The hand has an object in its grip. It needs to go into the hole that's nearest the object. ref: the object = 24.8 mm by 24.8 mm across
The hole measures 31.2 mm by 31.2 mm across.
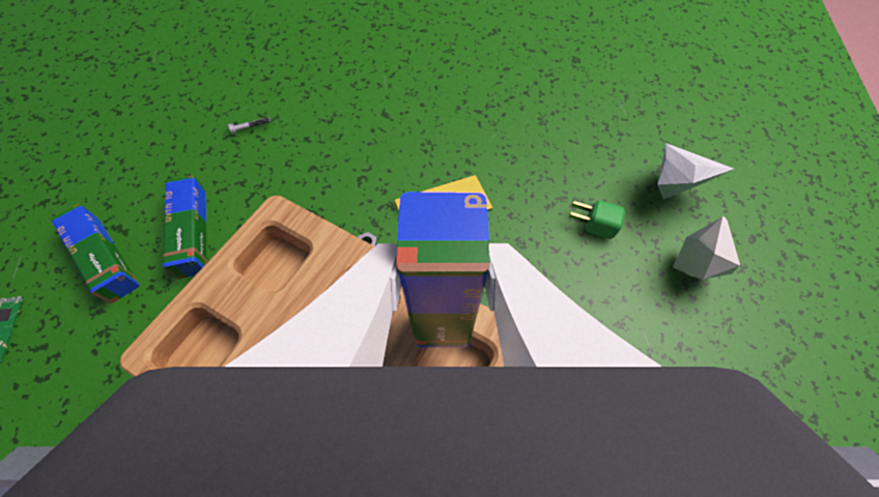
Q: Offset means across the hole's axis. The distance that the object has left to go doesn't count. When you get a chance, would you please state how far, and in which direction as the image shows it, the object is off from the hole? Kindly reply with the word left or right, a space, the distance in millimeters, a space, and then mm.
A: left 8.1 mm
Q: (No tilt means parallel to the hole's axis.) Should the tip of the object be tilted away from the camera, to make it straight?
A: No
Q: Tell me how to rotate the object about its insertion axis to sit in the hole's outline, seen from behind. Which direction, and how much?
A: Clockwise, 30 degrees
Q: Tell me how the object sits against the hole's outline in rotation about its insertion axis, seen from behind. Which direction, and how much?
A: Counterclockwise, 30 degrees
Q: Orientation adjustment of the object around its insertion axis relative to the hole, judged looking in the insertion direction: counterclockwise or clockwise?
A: clockwise
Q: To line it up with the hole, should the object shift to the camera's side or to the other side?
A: the camera's side
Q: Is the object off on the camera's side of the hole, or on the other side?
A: the other side
